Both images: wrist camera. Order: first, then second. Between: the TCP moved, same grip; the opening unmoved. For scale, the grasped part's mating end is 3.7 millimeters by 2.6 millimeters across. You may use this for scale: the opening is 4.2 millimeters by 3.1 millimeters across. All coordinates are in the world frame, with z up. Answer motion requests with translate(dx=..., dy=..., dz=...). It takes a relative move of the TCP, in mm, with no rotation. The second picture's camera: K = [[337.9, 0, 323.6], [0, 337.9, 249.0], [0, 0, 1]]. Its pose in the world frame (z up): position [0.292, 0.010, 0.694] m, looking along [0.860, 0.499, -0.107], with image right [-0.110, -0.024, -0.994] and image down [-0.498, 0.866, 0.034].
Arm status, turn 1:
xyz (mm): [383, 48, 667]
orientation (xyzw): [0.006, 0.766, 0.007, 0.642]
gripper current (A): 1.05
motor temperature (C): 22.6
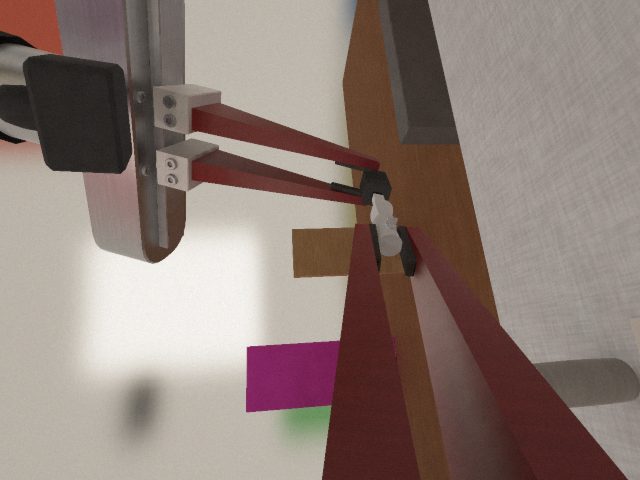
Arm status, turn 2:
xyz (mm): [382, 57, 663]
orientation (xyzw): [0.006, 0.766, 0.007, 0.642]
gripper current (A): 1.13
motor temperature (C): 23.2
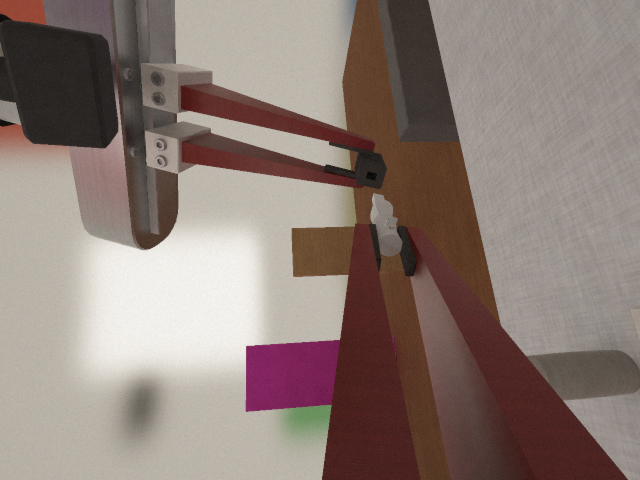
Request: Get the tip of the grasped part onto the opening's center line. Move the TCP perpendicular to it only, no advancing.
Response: translate(dx=0, dy=0, dz=0)
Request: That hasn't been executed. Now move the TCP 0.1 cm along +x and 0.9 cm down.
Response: translate(dx=1, dy=0, dz=-9)
